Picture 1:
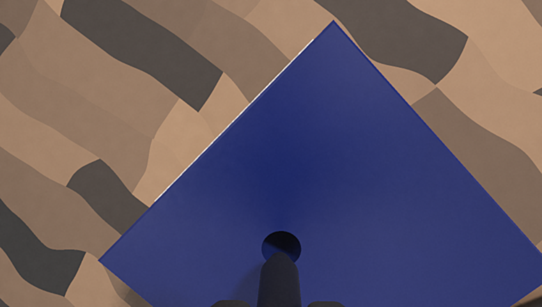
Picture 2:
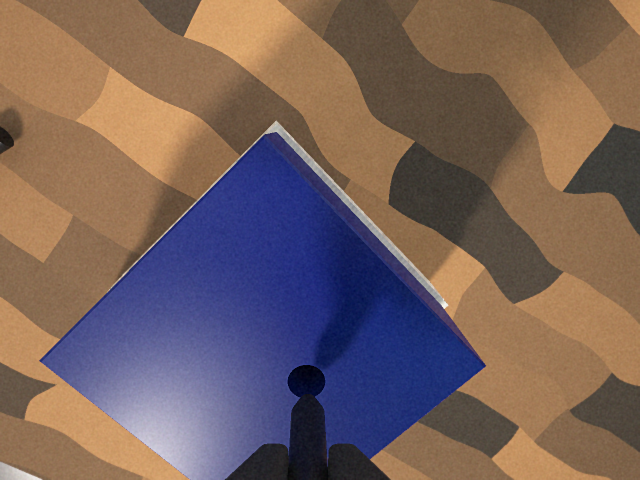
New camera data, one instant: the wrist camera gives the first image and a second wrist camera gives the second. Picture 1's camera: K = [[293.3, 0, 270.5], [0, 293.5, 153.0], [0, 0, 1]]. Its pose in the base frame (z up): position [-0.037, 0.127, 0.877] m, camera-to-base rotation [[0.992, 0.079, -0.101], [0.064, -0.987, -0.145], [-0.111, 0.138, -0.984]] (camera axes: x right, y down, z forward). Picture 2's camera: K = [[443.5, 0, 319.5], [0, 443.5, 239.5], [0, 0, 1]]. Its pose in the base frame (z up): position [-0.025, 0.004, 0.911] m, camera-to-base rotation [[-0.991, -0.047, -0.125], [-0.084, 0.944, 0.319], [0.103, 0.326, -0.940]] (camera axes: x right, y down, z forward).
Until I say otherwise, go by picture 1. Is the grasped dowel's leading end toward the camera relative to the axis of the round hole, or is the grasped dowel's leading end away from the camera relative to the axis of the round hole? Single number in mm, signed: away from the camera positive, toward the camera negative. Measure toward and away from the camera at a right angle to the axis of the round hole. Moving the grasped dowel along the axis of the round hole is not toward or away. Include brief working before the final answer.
Picture 1: tip at [279, 260], round hole at [281, 249]
Picture 2: tip at [307, 401], round hole at [306, 381]
Let g be the gap along the axis, d the offset away from picture 1's camera, and s the offset to the right in picture 1
s ≈ -0.4 mm
In picture 1 it looks 2.9 mm out along the axis: 0.51 g + 0.86 d = 2.9
In picture 2 it looks 5.5 mm out along the axis: 0.53 g - 0.85 d = 5.5
Solving: g = 8.1 mm, d = -1.4 mm
Final answer: -1.4
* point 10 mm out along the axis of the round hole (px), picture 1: [281, 270]
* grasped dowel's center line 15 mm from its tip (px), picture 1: [279, 301]
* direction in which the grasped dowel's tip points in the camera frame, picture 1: [0.03, -0.22, 0.98]
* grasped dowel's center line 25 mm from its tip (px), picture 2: [307, 466]
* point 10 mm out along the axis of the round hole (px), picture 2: [306, 401]
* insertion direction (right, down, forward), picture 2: [-0.03, -0.25, 0.97]
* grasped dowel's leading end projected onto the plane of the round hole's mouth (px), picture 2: [307, 385]
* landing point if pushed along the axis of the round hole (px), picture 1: [279, 244]
